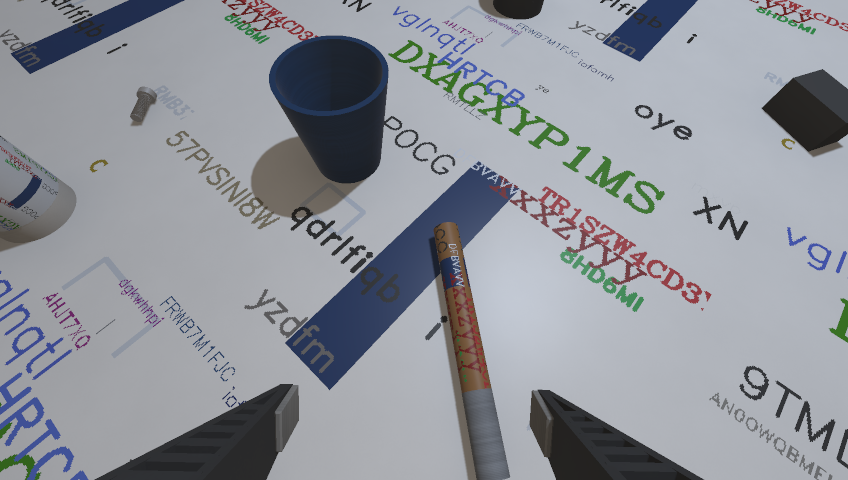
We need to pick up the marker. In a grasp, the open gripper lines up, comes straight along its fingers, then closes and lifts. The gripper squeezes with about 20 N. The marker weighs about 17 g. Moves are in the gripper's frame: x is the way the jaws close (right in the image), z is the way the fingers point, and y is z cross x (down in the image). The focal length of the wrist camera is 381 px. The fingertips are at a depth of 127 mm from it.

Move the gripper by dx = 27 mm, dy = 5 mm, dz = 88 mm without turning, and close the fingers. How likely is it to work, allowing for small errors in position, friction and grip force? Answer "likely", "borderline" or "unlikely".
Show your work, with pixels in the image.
Open fingertips: (396, 326) and (532, 329)
Their height above the table: 10 mm
Way in: clear.
The fingers overlap it by 11 mm from their tips.
Width at the pads: 15 mm
Once gripped, the pads press on it about 10° from head-on.
Weight: about 17 g
Center of mass: (466, 335)
The pads can hold that.
Answer: likely
